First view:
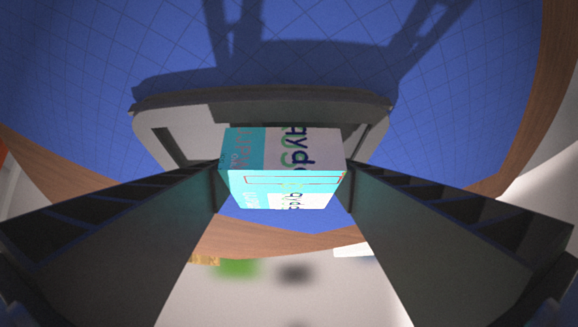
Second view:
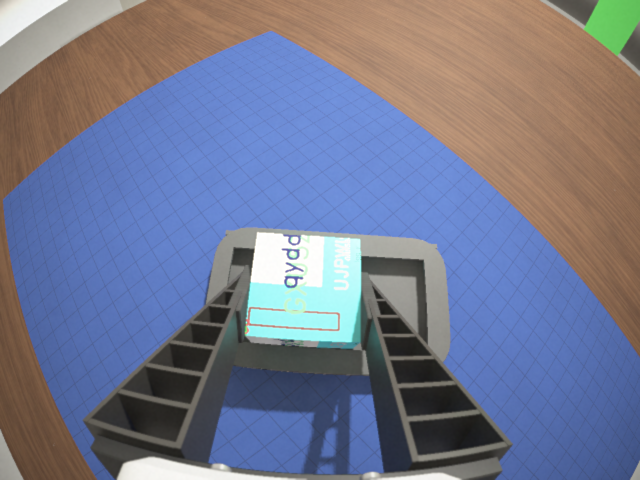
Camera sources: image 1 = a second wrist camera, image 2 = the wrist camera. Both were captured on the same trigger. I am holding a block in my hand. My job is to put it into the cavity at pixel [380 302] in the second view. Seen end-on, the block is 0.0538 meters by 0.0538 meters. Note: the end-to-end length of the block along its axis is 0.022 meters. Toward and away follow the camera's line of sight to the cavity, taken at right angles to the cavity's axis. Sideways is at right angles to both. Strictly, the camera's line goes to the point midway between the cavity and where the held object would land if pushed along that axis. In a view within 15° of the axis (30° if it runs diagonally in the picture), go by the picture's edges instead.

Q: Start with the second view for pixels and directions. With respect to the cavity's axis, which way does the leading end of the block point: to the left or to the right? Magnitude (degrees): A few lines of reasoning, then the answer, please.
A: Leading end at (304, 298)
20 mm back along its center line: (305, 286)
If it were straight, that would be at (304, 287)
The difference has a component of 0.8 px to the right
At about 2.02 px/mm, that's 0.8 / 2.02 = 0.4 mm
Its tail end leans asin(0.4 / 20) = 1° that way, so its leading end points to the left
=> Left, 1°

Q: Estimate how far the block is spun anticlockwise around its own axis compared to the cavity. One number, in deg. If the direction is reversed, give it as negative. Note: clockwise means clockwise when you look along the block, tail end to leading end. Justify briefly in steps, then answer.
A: Across its leading end, its midline runs from (256, 294) to (353, 300)
Matched to the cavity, that would run from (256, 293) to (353, 301)
So it's rolled about 1° anticlockwise
=> 1

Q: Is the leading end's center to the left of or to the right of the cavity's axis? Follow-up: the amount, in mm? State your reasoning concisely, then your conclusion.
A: Leading end at (304, 298), cavity at (380, 302)
Gap along the axis ≈ 2.6 mm
Pushed straight in, it lands at (304, 299)
Its miss has a component of 71.7 px to the left
Scale that way ≈ 1.78 px/mm
Offset = 71.7 / 1.78 = 40.3 mm
=> Left, 40.3 mm

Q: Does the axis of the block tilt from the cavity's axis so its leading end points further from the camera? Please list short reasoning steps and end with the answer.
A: Leading end at (304, 298)
20 mm back along its center line: (305, 286)
If it were straight, that would be at (304, 287)
The difference has a component of 1.3 px further from the camera
At about 1.95 px/mm, that's 1.3 / 1.95 = 0.7 mm
Its tail end leans asin(0.7 / 20) = 2° that way, so its leading end points nearer to the camera
=> No
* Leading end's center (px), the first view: (282, 157)
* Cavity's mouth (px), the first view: (210, 155)
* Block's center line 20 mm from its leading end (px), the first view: (282, 190)
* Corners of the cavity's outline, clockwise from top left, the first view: (150, 128), (251, 122), (260, 176), (186, 176)
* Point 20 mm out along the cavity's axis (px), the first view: (205, 186)
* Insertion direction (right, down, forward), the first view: [-0.04, -0.86, 0.50]
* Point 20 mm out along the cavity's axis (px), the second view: (389, 292)
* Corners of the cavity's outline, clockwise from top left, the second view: (333, 254), (424, 259), (428, 350), (329, 348)
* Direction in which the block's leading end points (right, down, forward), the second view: [-0.07, 0.45, 0.89]
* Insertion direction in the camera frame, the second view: [-0.03, 0.43, 0.90]
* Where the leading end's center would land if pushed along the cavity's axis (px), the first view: (282, 153)

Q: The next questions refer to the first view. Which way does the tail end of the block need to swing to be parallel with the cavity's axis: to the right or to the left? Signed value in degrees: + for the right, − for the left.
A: 1
